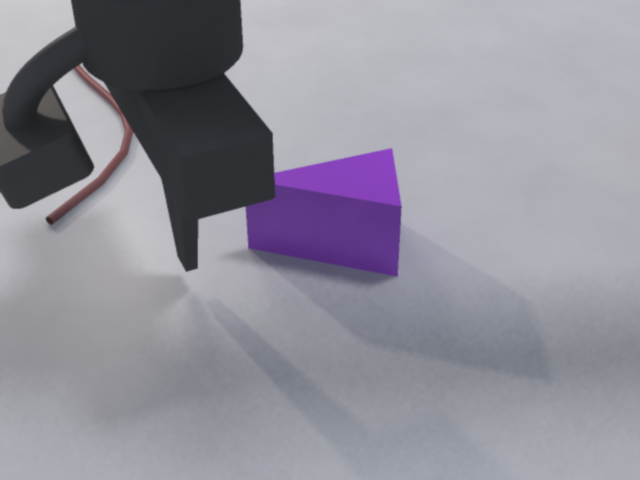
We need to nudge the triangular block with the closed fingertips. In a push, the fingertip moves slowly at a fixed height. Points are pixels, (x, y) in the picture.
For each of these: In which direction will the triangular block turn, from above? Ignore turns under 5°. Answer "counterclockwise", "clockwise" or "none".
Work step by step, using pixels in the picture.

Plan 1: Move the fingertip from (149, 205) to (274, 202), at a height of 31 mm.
Center of mass: (345, 212)
Looking along the push, its line passes 1 mm right of the center of mass.
That leaves almost no lever to turn it.
Answer: none
